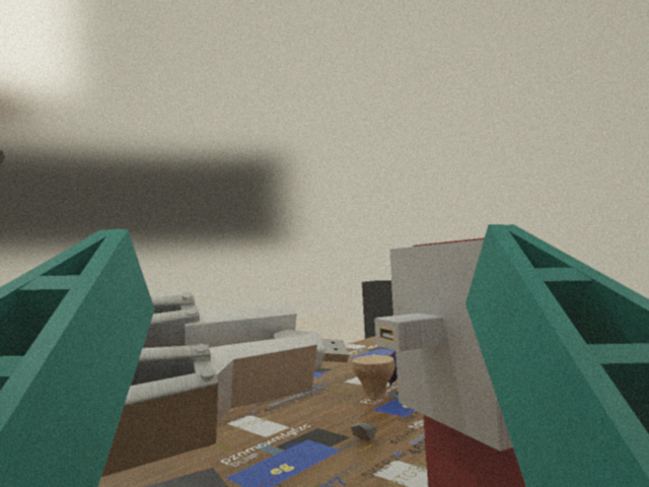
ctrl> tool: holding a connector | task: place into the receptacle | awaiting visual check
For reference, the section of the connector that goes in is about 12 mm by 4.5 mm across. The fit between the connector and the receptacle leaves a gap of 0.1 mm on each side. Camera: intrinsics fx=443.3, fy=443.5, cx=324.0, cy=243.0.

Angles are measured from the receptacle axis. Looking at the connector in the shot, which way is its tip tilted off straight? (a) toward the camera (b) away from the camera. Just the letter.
a
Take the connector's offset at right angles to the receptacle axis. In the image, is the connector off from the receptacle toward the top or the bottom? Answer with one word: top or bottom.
bottom
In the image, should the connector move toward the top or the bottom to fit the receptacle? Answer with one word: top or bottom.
top
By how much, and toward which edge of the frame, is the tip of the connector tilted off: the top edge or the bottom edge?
11.0° toward the bottom edge
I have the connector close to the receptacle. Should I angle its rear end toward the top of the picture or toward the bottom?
Bottom
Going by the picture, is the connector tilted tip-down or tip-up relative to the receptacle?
tip-down
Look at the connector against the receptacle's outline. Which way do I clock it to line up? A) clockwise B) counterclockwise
B
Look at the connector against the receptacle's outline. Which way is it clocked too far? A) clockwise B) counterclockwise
A
